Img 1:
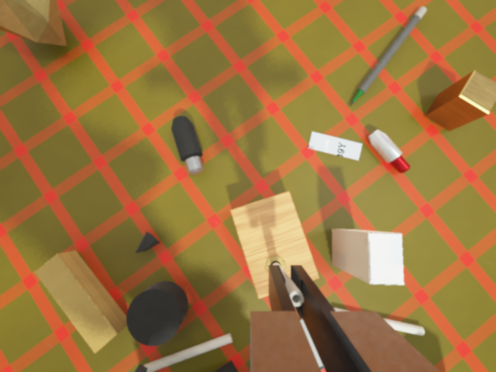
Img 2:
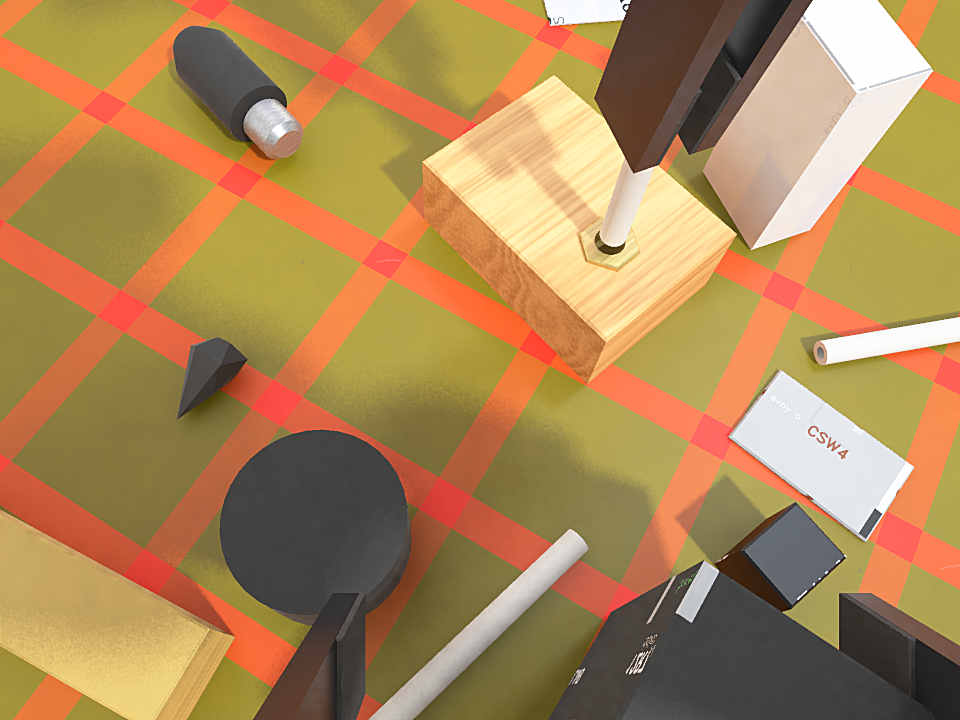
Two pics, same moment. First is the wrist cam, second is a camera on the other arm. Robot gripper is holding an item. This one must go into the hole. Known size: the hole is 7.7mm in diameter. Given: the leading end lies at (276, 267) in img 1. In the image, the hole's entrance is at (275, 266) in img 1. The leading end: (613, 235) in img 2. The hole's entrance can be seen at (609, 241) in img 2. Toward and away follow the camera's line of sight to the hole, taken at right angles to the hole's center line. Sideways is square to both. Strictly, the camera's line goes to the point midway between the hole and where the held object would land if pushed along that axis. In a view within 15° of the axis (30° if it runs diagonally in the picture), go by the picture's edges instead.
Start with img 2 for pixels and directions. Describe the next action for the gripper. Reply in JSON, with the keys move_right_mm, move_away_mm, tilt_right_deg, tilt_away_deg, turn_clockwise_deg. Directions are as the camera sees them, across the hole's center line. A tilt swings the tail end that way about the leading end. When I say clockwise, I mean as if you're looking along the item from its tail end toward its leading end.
{"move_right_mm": -0.2, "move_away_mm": 0.2, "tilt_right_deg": 0, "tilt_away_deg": 0, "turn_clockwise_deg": 0}
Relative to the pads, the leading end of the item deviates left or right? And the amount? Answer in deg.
0.0 degrees
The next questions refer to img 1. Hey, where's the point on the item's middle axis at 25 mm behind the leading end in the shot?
(281, 275)
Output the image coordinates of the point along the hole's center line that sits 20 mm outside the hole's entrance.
(279, 272)
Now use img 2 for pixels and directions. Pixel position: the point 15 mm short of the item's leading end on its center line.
(626, 197)
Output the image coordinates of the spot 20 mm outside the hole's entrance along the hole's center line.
(627, 192)
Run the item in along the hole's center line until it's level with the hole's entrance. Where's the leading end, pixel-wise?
(610, 242)
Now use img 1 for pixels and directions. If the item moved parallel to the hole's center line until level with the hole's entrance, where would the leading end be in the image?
(275, 266)
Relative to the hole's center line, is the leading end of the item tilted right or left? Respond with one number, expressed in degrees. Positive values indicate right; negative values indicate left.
0.0
